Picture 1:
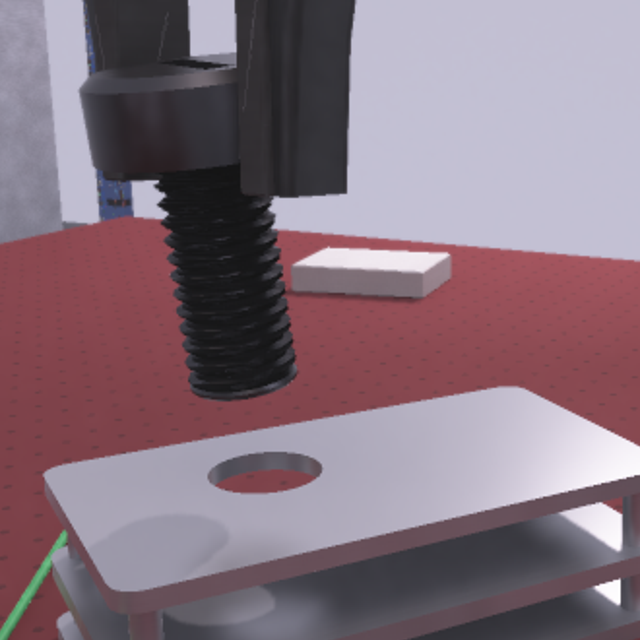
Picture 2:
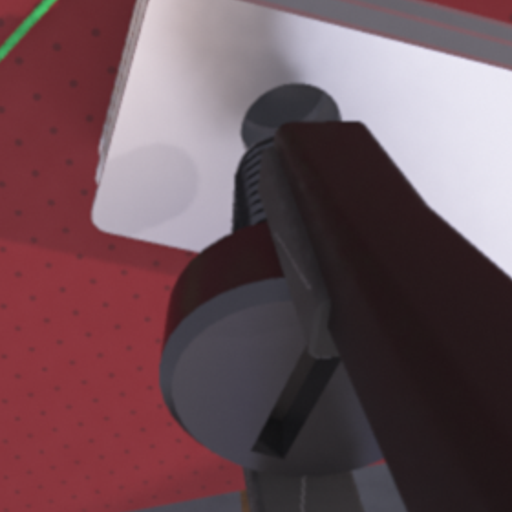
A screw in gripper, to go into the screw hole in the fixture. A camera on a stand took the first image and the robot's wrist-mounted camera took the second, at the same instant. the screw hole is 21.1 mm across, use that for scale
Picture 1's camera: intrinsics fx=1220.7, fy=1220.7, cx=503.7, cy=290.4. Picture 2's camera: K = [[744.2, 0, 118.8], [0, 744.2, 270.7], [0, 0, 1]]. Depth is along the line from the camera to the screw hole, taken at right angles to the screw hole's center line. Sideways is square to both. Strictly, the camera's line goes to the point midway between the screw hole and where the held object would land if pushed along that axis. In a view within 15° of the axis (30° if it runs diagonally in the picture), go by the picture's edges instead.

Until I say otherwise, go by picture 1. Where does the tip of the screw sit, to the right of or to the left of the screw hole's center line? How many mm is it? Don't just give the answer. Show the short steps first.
Leading end at [244, 382], screw hole at [265, 471]
Gap along the axis ≈ 18.3 mm
Pushed straight in, it lands at [249, 477]
Its miss has a component of 16.1 px to the left
Scale that way ≈ 5.51 px/mm
Offset = 16.1 / 5.51 = 2.9 mm
Final answer: left, 2.9 mm
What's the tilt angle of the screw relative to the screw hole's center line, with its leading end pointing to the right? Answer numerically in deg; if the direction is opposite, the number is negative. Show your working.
Leading end at [244, 382]
50 mm back along its center line: [201, 106]
If it were straight, that would be at [230, 103]
The difference has a component of 29.4 px to the left
At about 6.02 px/mm, that's 29.4 / 6.02 = 4.9 mm
Its tail end leans asin(4.9 / 50) = 6° that way, so its leading end points to the right
Final answer: +6
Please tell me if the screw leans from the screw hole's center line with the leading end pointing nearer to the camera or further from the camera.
further
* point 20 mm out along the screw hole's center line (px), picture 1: [260, 368]
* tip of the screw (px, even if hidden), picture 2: [285, 175]
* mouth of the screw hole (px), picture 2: [290, 129]
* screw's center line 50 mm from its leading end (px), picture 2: [296, 359]
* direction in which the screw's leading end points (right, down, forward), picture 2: [0.14, -0.62, 0.77]
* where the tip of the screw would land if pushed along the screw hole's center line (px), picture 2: [274, 129]
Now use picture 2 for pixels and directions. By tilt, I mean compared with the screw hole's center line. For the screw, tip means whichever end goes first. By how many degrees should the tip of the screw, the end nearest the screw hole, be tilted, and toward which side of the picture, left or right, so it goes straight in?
5° to the left
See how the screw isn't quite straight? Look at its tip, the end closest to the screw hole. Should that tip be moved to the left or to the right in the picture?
Left
